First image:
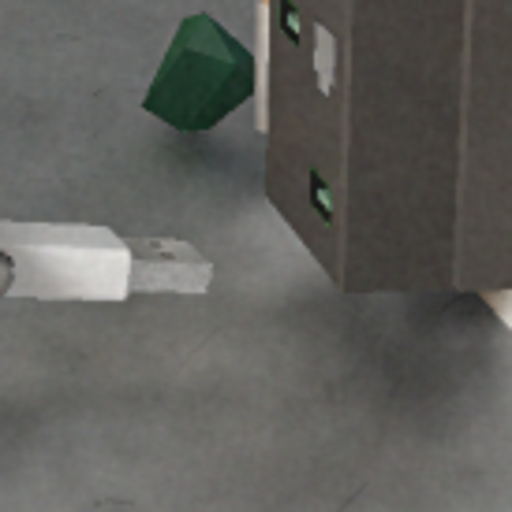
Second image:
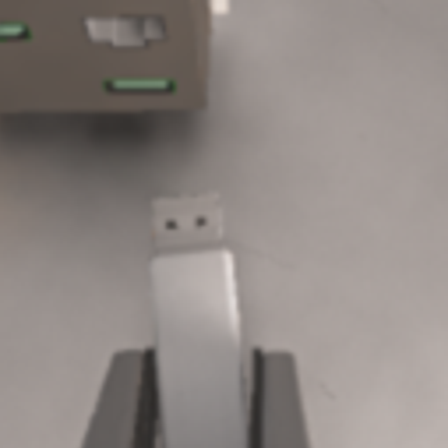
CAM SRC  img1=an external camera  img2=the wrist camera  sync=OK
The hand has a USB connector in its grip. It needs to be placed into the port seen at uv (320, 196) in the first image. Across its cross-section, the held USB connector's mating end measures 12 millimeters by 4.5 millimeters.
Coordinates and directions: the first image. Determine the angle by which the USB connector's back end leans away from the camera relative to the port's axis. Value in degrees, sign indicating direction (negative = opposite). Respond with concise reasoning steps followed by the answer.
If it were straight, the USB connector would be seen about 79° from end-on
It's seen about 71° from end-on
Its back end leans 79 - 71 = 8° nearer to the camera, so its tip points further from the camera
Answer: -8

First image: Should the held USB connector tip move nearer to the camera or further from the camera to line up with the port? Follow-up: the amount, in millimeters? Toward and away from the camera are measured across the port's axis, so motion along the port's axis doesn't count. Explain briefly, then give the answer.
The first image: tip at [197, 267], port at [320, 196]
The second image: tip at [185, 200], port at [139, 86]
Let g be the gap along the axis, d the offset away from the first image's camera, and s the offset downward in the first image
s ≈ 9.3 mm
In the first image it looks 17.7 mm out along the axis: 0.97 g + 0.23 d = 17.7
In the second image it looks 9.4 mm across the axis (right is positive): -0.91 d + 0.43 s = 9.4
Solving: g = 19.7 mm, d = -5.9 mm
Answer: further, 5.9 mm

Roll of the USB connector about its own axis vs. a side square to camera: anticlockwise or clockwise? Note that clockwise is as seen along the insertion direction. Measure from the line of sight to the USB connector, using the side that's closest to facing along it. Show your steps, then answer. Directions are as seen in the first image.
Across its tip, its midline runs from [195, 282] to [200, 251]
Square to the camera, that would run from [197, 282] to [198, 251]
So it's rolled about 16° clockwise
Answer: clockwise

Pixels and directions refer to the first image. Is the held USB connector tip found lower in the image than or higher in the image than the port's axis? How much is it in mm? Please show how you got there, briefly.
Tip at [197, 267], port at [320, 196]
Gap along the axis ≈ 19.6 mm
Pushed straight in, it lands at [333, 260]
Its miss has a component of 64.5 px toward the bottom of the picture
Scale that way ≈ 6.93 px/mm
Offset = 64.5 / 6.93 = 9.3 mm
Answer: lower, 9.3 mm

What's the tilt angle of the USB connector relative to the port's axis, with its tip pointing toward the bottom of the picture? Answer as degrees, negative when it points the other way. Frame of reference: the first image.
5

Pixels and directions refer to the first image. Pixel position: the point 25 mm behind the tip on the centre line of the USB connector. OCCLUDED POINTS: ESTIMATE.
[28, 259]

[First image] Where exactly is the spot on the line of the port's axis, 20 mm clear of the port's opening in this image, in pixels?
[184, 202]

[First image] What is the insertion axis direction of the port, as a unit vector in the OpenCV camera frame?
[0.99, -0.05, 0.10]

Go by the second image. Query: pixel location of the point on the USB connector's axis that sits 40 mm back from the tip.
[204, 414]

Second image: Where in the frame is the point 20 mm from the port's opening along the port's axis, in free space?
[134, 189]

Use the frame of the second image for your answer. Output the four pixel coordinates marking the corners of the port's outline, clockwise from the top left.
[103, 80], [173, 79], [175, 92], [107, 93]

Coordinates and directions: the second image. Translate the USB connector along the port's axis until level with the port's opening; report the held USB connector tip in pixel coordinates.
[188, 103]

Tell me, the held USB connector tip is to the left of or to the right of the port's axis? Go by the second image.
right

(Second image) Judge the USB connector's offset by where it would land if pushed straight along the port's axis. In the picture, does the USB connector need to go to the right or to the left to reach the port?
It needs to go to the left.

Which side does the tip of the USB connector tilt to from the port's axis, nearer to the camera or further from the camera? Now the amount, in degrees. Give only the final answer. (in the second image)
further, 8°
